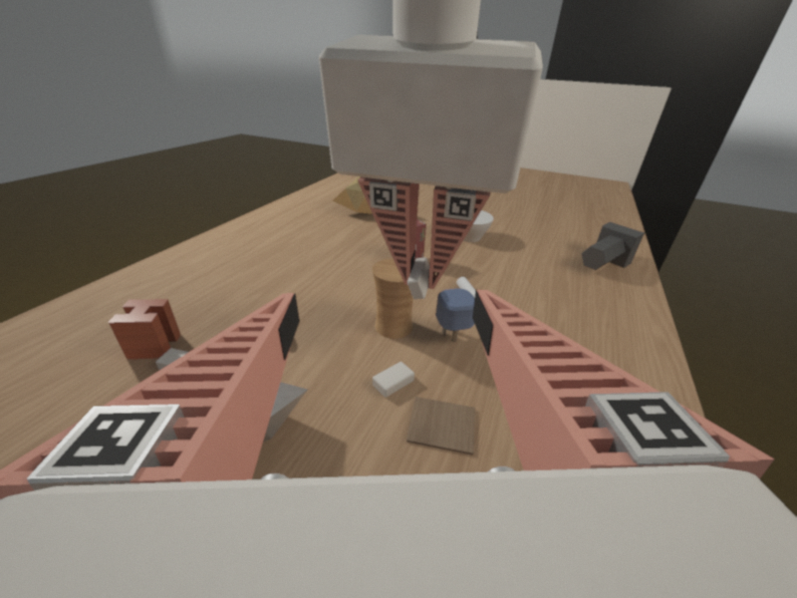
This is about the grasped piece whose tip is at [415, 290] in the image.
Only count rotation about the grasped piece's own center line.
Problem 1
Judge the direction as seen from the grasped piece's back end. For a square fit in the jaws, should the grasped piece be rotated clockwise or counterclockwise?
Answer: counterclockwise
